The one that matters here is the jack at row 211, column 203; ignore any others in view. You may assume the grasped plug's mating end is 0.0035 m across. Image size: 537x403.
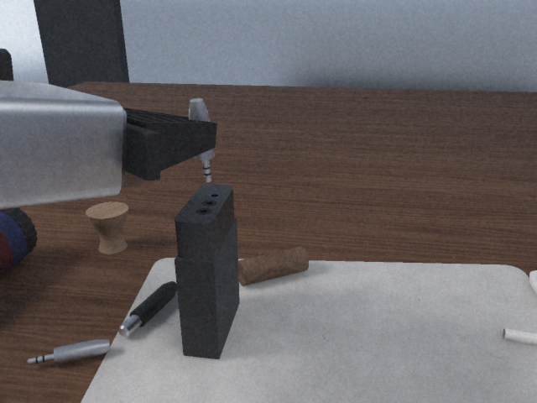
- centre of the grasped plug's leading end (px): x=208, y=181
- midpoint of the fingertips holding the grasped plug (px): x=205, y=132
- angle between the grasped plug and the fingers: 74°
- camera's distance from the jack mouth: 24.5 cm
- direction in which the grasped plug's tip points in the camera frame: [0.08, 0.88, 0.46]
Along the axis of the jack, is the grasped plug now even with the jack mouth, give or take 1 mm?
no
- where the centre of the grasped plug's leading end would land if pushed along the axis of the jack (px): x=210, y=208
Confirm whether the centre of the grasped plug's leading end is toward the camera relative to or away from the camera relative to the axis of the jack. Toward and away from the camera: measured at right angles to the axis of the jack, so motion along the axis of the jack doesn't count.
away
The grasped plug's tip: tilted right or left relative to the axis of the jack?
right
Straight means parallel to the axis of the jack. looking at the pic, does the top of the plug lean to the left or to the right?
left
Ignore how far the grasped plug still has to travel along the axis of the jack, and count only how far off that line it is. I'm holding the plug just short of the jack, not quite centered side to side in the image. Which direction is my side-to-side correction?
Leftward.
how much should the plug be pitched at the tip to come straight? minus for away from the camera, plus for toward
+4°
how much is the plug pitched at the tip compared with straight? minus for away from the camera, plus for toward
-4°
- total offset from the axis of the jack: 4.4 mm
